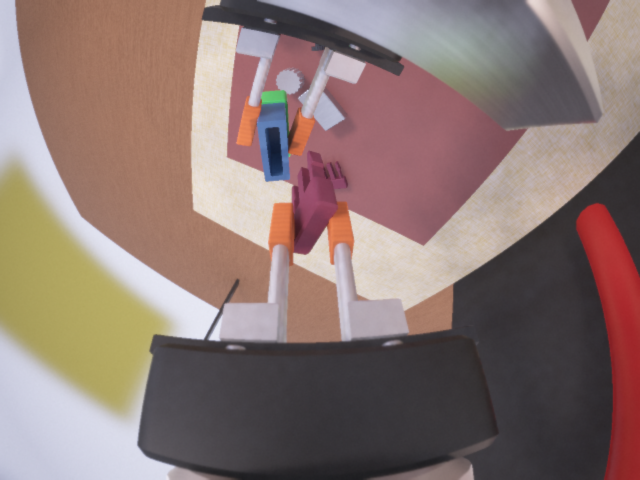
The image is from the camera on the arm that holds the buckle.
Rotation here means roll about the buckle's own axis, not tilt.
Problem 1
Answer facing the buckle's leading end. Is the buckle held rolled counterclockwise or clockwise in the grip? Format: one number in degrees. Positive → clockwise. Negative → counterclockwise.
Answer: -22.4
